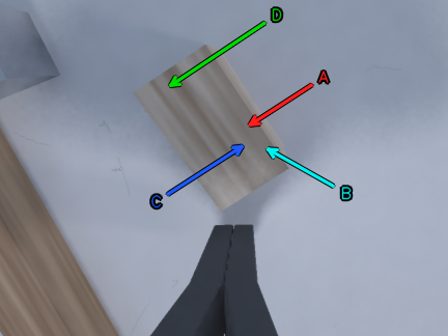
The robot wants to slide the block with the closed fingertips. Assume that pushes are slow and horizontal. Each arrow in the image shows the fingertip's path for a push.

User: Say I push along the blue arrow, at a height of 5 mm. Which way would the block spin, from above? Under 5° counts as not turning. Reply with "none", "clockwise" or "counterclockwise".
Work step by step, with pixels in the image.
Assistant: The push goes from (168, 194) to (241, 146).
In the image, it goes mostly right.
The center of mass is at (219, 122). Projected to the push's height, it's at (222, 118).
The push's line passes below the center of mass.
Pushing right, below the center of mass, turns it counterclockwise.
Answer: counterclockwise
